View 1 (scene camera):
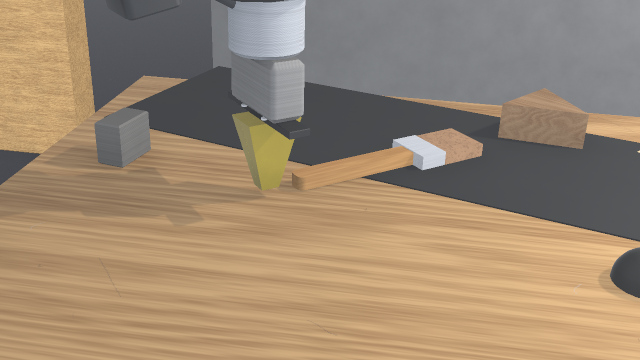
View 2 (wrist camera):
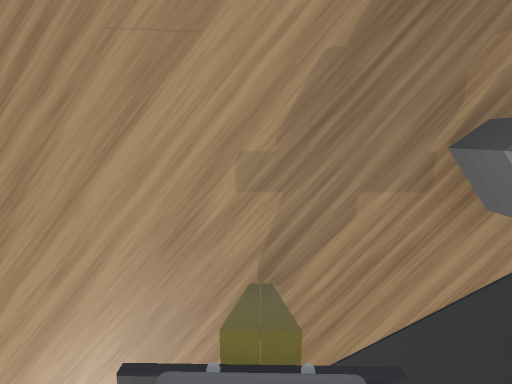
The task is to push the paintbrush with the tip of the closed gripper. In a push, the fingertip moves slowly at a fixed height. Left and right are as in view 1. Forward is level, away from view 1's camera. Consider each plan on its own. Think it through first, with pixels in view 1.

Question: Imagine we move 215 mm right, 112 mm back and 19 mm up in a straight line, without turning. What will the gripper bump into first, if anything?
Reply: Path of the gripper's tip: (266, 186) to (571, 241)
Height above the table: 7 mm to 26 mm
Nothing is in the way.
Answer: Nothing

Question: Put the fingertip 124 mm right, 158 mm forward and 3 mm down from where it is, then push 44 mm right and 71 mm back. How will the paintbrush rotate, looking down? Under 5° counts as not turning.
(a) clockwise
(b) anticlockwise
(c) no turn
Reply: Center of mass: (403, 155)
Path: (398, 125) to (452, 154)
Looking along the push, its line passes 46 mm left of the center of mass.
Pushing on the left turns it clockwise.
Answer: a

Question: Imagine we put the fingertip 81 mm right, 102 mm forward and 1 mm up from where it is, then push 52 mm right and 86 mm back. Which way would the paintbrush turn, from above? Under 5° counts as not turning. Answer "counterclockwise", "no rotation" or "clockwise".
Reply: Center of mass: (403, 155)
Path: (358, 140) to (425, 180)
Looking along the push, its line passes 20 mm right of the center of mass.
Pushing on the right turns it counterclockwise.
Answer: counterclockwise

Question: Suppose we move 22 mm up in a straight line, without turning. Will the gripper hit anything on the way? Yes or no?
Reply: Path of the gripper's tip: (266, 186) to (266, 162)
Height above the table: 7 mm to 29 mm
Nothing is in the way.
Answer: No

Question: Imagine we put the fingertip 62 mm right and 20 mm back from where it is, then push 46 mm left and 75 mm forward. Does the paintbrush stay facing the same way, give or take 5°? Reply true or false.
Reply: Center of mass: (403, 155)
Path: (342, 199) to (289, 160)
Looking along the push, its line passes 99 mm left of the center of mass.
Pushing on the left turns it clockwise.
Answer: false
